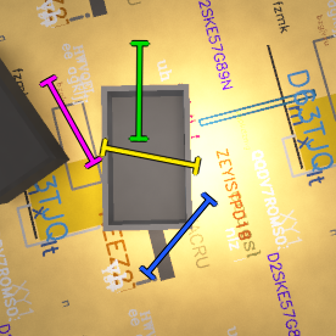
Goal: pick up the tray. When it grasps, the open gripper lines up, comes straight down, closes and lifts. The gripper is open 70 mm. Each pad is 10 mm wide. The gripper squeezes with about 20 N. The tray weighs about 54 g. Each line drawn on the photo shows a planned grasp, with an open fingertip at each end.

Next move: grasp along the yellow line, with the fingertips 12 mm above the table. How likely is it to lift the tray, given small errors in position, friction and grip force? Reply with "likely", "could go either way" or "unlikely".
likely
